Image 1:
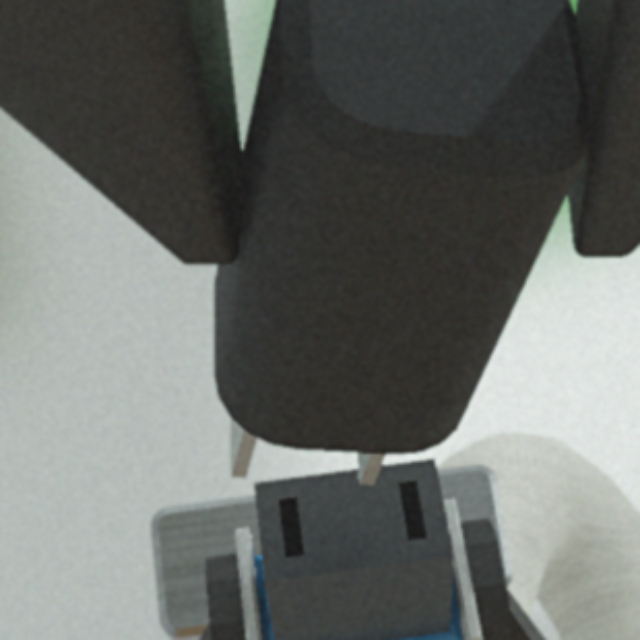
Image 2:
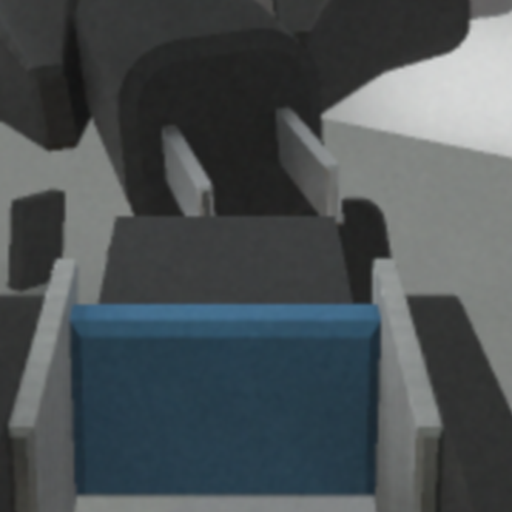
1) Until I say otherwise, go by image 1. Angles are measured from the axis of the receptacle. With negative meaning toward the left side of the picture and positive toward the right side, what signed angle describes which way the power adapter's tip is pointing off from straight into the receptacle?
-13°
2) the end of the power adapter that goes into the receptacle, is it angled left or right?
left
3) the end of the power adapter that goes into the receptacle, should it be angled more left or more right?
right
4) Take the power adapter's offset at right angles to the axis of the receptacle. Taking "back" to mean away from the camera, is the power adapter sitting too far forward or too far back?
too far back
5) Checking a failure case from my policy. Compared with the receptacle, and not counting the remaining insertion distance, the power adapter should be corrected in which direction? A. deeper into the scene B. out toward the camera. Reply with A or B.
B
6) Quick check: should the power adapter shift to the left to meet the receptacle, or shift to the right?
It should shift to the right.
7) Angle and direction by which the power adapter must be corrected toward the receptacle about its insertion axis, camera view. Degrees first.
5° counterclockwise
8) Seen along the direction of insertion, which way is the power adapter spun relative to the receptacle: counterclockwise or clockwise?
It's spun clockwise.
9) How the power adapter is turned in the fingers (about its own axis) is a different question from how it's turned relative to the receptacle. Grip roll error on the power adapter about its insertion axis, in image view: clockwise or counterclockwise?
counterclockwise
